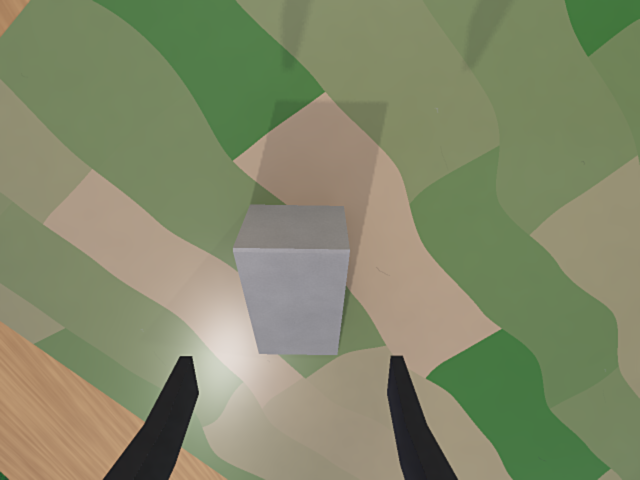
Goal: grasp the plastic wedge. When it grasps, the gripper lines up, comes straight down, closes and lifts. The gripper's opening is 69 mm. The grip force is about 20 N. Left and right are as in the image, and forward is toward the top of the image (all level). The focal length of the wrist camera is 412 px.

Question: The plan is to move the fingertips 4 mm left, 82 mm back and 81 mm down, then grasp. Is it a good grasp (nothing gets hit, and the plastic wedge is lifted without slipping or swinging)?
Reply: No.

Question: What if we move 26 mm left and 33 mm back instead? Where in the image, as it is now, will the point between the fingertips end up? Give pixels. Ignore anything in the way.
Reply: (228, 437)

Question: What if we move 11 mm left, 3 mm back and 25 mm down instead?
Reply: (270, 335)
